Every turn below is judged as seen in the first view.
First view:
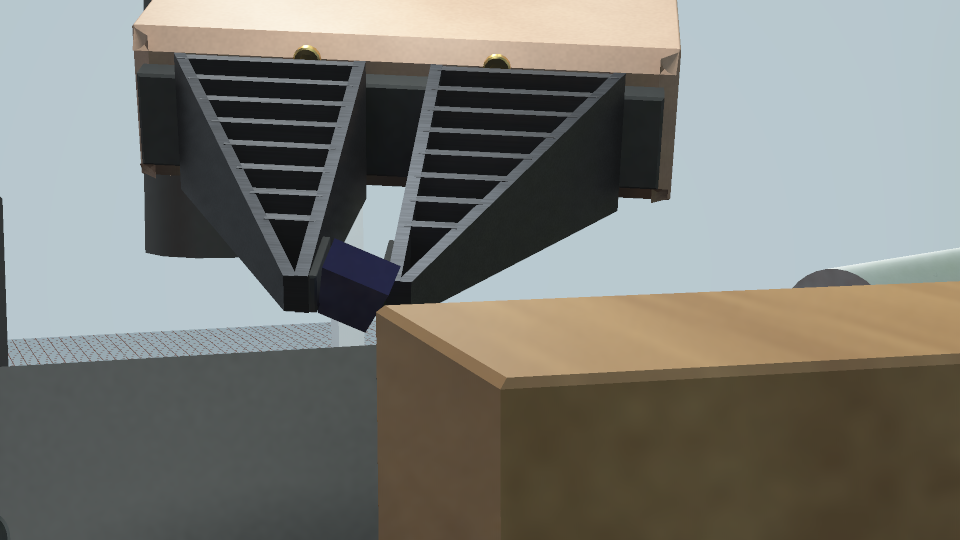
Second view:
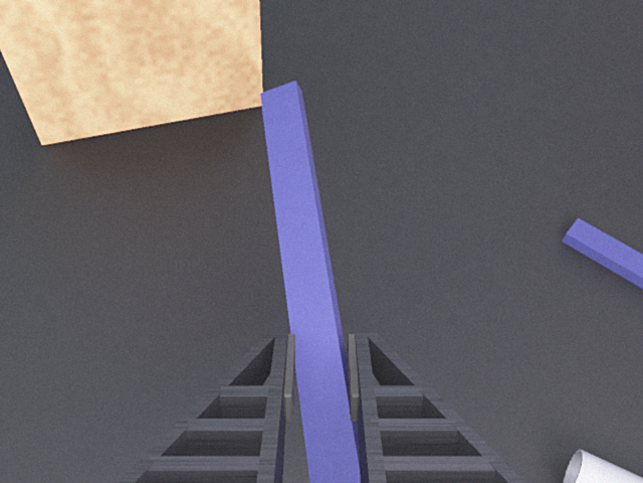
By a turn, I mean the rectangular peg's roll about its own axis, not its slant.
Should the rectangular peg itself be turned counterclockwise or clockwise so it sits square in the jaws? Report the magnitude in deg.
Counterclockwise, 19 deg
